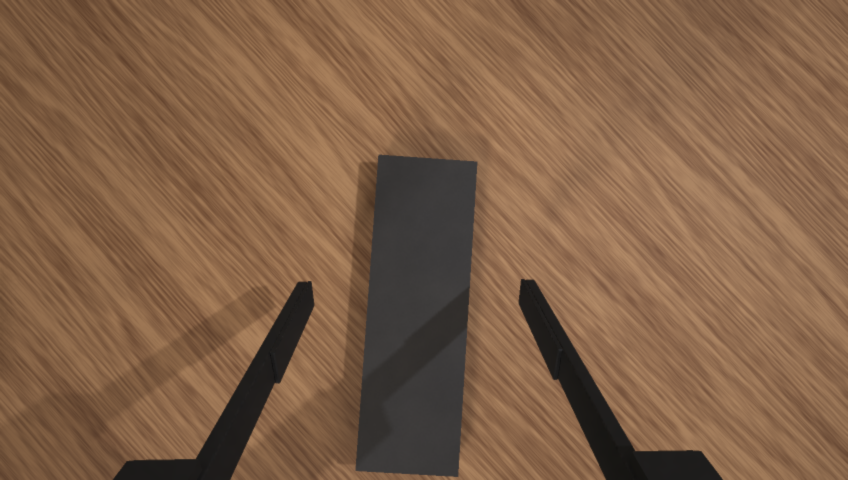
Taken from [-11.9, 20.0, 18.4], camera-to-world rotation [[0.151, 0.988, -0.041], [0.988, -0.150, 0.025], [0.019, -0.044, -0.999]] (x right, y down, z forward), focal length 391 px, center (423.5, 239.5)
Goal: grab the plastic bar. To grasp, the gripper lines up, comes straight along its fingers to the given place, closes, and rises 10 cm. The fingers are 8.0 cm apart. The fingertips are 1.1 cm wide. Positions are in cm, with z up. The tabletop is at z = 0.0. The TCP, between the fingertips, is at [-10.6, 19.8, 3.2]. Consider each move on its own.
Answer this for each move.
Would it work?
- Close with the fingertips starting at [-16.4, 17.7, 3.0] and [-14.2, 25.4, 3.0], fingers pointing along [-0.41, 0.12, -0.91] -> No.
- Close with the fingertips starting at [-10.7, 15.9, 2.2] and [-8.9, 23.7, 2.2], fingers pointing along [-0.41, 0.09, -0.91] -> No.
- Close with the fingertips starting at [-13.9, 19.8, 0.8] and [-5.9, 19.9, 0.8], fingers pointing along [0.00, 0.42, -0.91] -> No.
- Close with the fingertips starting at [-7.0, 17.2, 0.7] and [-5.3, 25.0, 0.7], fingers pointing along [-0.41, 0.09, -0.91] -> No.
